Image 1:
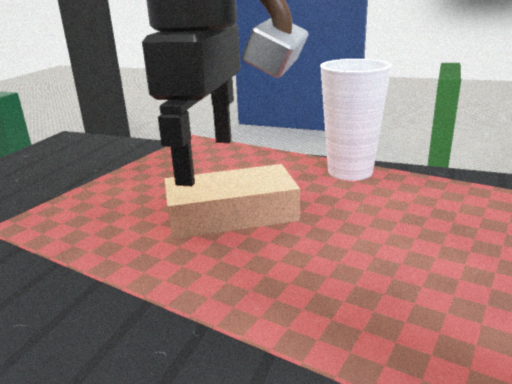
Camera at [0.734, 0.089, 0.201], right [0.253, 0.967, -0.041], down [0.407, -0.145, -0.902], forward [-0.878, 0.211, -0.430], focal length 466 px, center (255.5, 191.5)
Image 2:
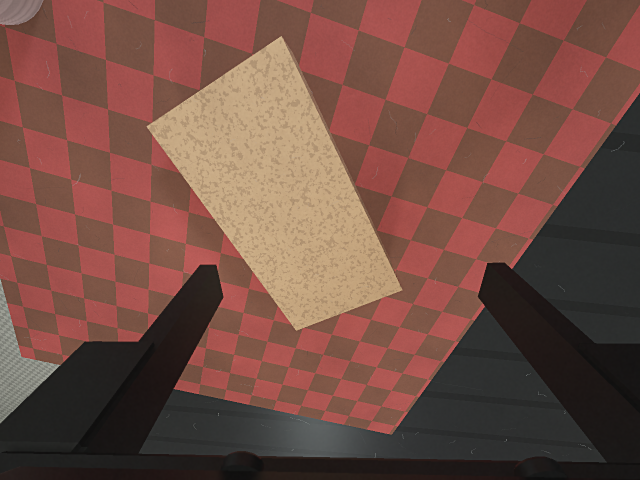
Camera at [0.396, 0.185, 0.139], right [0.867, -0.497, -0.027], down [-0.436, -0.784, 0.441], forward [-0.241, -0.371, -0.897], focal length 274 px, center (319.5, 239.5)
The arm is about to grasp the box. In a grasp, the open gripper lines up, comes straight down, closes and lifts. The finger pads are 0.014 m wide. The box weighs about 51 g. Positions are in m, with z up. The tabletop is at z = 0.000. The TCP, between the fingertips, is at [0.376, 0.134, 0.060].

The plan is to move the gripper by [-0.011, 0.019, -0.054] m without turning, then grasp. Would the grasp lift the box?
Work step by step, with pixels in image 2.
Open fingertips: [218, 199] and [394, 197]
Their height above the table: 0.006 m
Way in: clear.
The fingers overlap it by 0.025 m from their tips.
Width at the pads: 0.071 m
Once gripped, the pads press on it about 20° from head-on.
Weight: about 51 g
Center of mass: [294, 206], 0.001 m horizontally from the middle of where it's gripped
The pads can hold that.
Answer: Yes

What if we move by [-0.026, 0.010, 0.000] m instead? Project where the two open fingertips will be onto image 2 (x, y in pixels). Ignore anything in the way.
[146, 288] and [397, 287]

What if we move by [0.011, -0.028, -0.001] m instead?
[290, 320] and [529, 321]

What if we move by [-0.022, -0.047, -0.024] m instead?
[263, 336] and [439, 337]
